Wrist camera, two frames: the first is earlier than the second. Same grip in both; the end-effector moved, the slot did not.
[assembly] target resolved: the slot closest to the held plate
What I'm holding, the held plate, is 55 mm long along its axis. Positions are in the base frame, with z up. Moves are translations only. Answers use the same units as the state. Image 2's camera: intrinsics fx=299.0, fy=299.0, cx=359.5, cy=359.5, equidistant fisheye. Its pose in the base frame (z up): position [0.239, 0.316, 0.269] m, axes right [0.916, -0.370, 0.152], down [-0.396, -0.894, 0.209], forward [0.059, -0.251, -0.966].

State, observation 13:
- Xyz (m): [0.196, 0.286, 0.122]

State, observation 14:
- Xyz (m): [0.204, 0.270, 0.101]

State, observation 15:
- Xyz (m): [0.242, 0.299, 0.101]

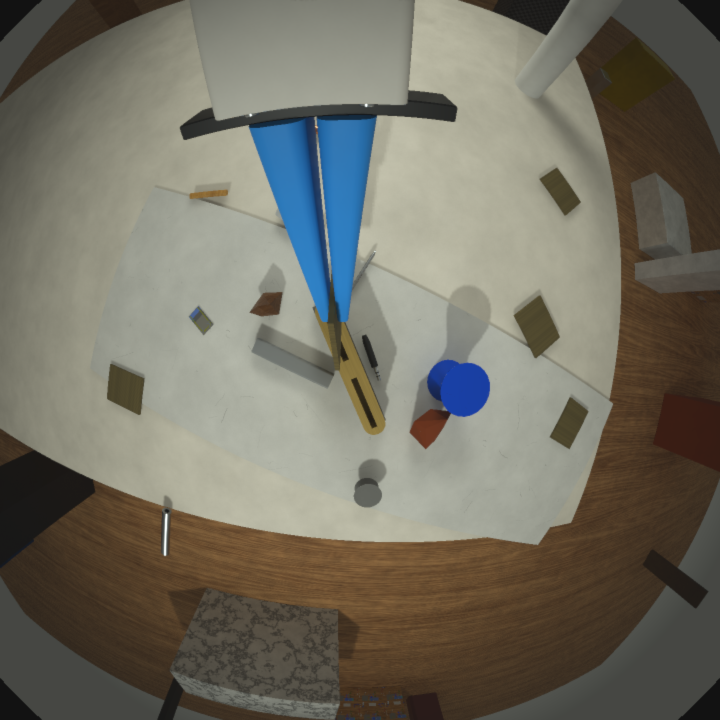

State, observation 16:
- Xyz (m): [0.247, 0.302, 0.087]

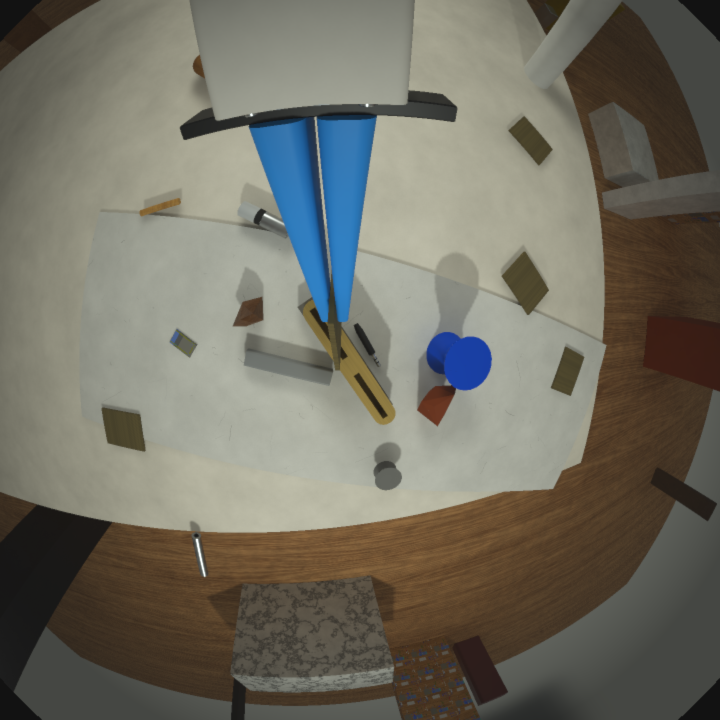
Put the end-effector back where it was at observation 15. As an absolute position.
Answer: [0.242, 0.299, 0.101]
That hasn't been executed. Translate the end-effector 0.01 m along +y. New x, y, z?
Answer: [0.247, 0.312, 0.087]
